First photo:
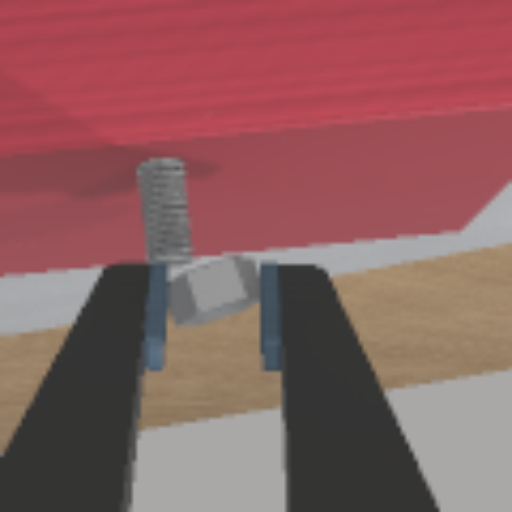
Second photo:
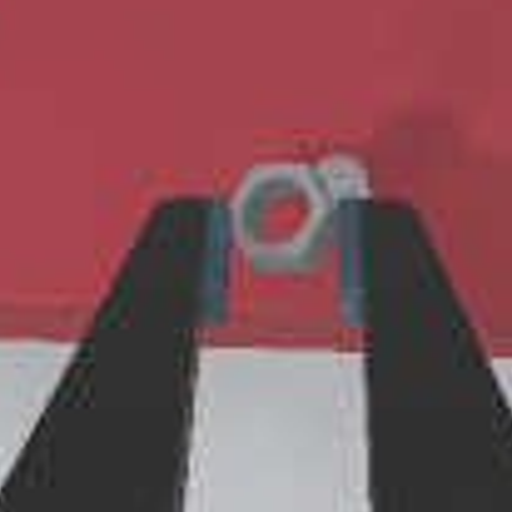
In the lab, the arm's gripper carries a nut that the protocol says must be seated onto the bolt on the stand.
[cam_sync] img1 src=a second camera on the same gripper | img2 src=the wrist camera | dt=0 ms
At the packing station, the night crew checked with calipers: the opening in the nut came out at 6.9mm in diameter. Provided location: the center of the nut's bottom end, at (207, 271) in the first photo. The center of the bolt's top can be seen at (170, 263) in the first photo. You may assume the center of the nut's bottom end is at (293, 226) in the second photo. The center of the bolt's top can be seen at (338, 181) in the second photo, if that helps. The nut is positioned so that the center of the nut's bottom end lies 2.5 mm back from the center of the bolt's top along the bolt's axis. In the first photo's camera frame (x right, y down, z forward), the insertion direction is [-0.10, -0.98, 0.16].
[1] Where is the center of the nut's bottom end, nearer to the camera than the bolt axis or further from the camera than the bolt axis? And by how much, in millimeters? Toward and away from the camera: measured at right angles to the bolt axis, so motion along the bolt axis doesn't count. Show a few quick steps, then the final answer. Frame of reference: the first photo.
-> The first photo: leading end at (207, 271), bolt at (170, 263)
The second photo: leading end at (293, 226), bolt at (338, 181)
Let g be the gap along the axis, d the offset away from the first photo's camera, and s the offset to the right in the first photo
s ≈ 4.2 mm
In the first photo it looks 1.4 mm out along the axis: 0.98 g + 0.2 d = 1.4
In the second photo it looks -3.1 mm out along the axis: 0.34 g + 0.9 d + 0.26 s = -3.1
Solving: g = 2.6 mm, d = -5.6 mm
So: 5.6 mm nearer
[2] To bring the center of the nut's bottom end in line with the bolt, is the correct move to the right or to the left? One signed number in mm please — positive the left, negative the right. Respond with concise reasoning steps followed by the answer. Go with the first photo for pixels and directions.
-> Leading end at (207, 271), bolt at (170, 263)
Gap along the axis ≈ 2.5 mm
Pushed straight on, it lands at (205, 249)
Its miss has a component of 35.5 px to the right
Scale that way ≈ 8.47 px/mm
Offset = 35.5 / 8.47 = 4.2 mm
So: 4.2
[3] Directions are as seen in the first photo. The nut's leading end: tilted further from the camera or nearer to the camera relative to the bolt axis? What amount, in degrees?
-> 1 degree nearer
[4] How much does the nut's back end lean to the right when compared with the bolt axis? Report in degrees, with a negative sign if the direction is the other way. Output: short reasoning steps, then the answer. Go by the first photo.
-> Leading end at (207, 271)
10 mm back along its center line: (234, 352)
If it were straight, that would be at (216, 356)
The difference has a component of 18.6 px to the right
At about 8.72 px/mm, that's 18.6 / 8.72 = 2.1 mm
Its back end leans asin(2.1 / 10) = 12° that way, so its leading end points to the left
So: 12
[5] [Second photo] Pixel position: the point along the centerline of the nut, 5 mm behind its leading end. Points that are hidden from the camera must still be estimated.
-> (276, 211)
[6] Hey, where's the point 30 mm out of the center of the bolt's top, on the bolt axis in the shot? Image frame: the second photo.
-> (304, 63)
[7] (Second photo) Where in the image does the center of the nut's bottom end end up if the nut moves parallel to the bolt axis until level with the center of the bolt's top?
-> (296, 234)
